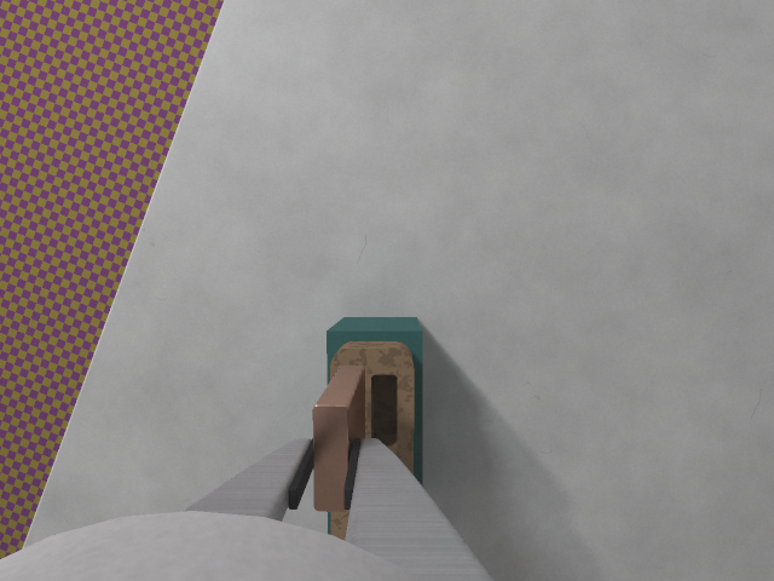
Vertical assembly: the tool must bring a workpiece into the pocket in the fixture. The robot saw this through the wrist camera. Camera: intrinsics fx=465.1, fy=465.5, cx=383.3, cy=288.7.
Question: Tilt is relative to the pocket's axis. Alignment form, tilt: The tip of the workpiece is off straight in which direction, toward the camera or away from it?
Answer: The tip is off straight by 2° toward the camera.
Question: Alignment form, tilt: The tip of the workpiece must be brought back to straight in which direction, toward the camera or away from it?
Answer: The tip must be brought back 2° away from the camera.
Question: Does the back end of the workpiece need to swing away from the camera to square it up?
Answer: No
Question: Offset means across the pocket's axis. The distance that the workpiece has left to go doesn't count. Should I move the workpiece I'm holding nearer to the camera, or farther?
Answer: I should move it farther.
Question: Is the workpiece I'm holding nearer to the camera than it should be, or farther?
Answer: It's nearer than it should be.
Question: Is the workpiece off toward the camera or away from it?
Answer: toward
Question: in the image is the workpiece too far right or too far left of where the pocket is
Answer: too far left
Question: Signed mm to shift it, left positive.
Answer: -12 mm
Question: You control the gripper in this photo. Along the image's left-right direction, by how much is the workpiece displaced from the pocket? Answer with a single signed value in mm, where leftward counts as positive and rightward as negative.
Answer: +12 mm
